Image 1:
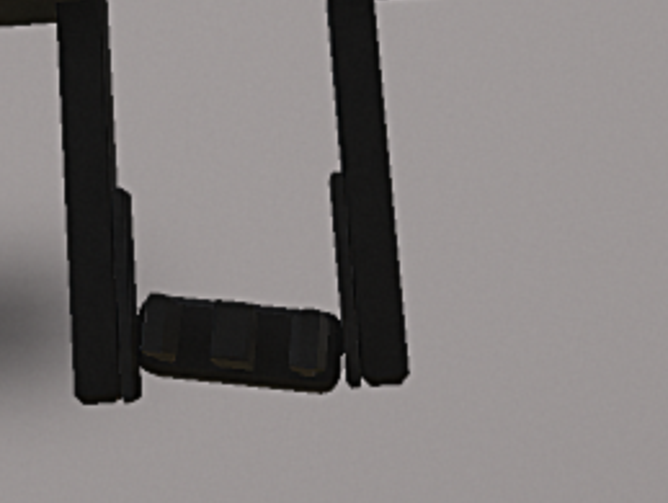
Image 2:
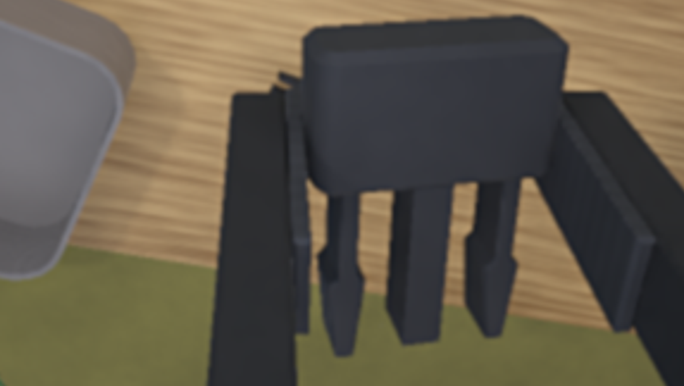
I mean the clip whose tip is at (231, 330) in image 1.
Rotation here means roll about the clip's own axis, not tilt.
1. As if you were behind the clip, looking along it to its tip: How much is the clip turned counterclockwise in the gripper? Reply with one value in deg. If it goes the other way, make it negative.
+9
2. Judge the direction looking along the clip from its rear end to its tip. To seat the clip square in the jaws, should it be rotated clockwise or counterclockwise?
clockwise
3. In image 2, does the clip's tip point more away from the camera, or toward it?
away
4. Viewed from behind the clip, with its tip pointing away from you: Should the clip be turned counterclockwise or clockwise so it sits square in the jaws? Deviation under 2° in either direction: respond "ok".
clockwise
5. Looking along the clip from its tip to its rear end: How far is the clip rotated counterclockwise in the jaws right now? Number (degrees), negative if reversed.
-9
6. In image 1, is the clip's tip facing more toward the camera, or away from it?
toward
